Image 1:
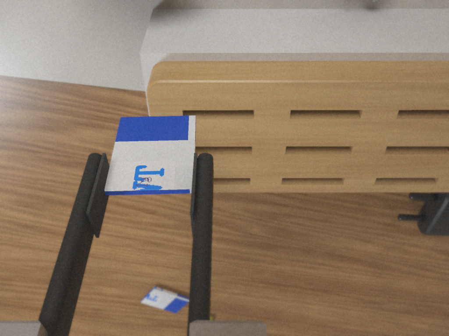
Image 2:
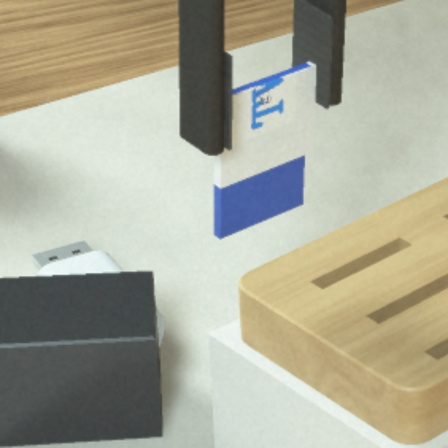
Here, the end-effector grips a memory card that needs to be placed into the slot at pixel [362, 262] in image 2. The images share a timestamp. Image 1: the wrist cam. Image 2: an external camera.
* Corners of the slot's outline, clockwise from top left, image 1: [182, 110], [254, 110], [253, 119], [183, 119]
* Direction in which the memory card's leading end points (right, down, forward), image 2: [-0.12, 0.80, 0.59]
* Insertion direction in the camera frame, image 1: [0.00, -0.68, 0.73]
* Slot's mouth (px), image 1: [218, 114]
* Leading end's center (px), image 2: [263, 218]
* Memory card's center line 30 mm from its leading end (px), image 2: [266, 88]
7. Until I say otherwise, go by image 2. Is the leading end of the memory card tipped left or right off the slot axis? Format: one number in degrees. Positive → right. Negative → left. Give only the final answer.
-3
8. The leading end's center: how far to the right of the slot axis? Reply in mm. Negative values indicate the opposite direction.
-20
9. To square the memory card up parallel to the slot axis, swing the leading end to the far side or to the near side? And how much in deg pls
Near side, 1 deg
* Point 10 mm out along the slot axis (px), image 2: [362, 222]
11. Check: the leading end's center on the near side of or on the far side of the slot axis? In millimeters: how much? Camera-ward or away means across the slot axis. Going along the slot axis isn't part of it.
Near side, 6 mm
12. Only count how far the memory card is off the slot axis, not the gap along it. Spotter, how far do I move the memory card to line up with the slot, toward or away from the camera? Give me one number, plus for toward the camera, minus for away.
-6 mm
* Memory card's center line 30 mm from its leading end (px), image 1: [150, 186]
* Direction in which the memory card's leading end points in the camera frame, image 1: [-0.03, -0.71, 0.71]
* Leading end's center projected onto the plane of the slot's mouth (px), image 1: [163, 93]
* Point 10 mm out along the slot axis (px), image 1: [218, 131]
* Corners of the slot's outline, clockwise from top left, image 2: [309, 281], [399, 237], [412, 244], [322, 289]
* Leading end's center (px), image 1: [158, 118]
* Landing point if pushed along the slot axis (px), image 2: [265, 278]
